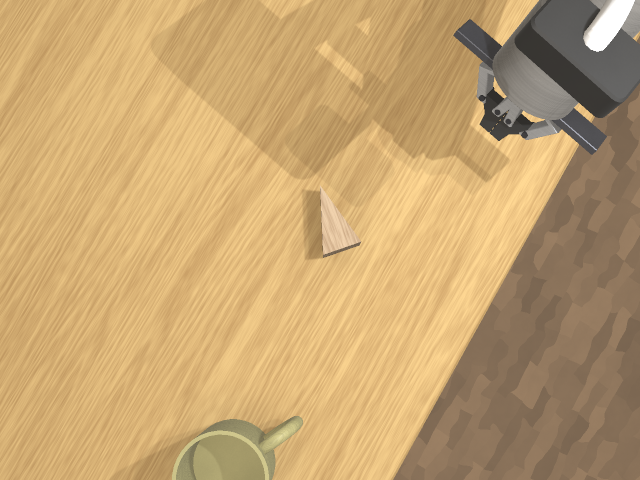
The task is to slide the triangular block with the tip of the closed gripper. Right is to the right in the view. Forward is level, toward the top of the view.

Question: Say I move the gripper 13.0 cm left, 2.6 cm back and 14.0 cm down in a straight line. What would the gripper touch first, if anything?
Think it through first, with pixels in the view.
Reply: Path of the gripper's tip: (491, 129) to (315, 193)
Height above the table: 14.7 cm to 0.6 cm
After 17.8 cm, a finger hits the triangular block at (319, 187).
Answer: The triangular block
